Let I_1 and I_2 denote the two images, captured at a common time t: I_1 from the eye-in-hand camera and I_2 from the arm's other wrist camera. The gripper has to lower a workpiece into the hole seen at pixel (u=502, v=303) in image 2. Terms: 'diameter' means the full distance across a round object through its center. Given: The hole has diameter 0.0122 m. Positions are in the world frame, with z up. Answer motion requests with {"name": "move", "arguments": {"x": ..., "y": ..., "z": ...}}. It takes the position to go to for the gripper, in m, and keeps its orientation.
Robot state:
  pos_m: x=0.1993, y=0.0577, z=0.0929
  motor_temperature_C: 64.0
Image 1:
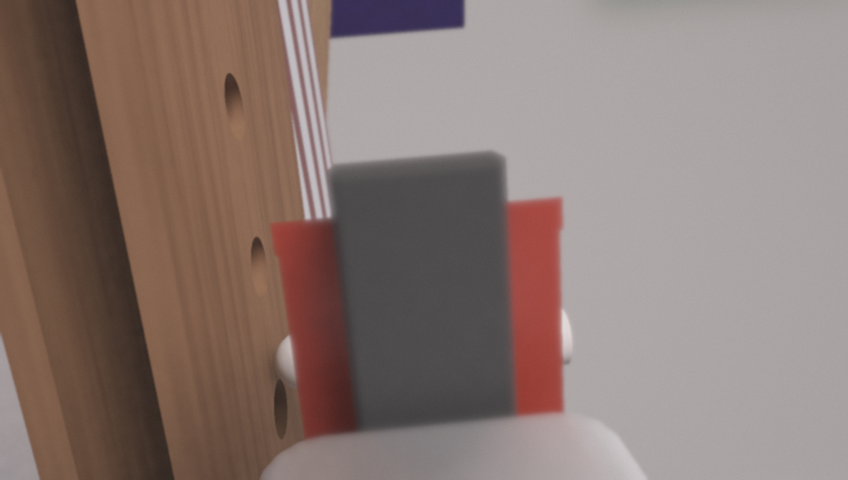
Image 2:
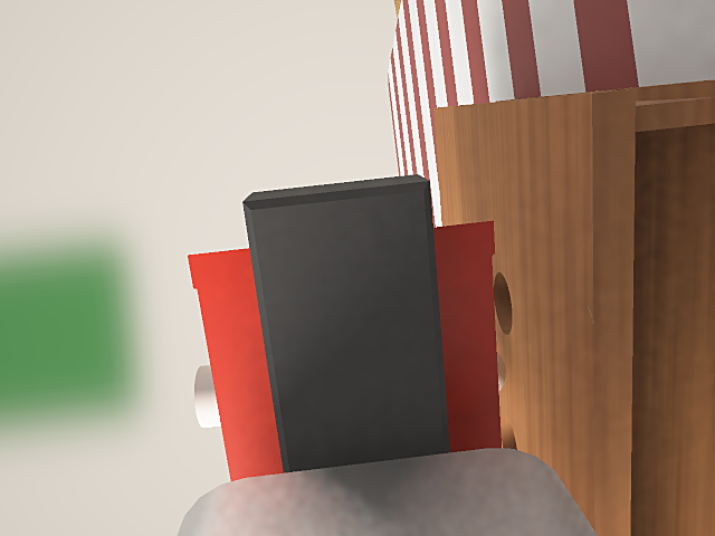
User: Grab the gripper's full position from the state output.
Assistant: x=0.1993, y=0.0577, z=0.0929

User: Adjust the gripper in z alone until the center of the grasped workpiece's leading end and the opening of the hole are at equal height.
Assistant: {"name": "move", "arguments": {"x": 0.1993, "y": 0.0577, "z": 0.0917}}
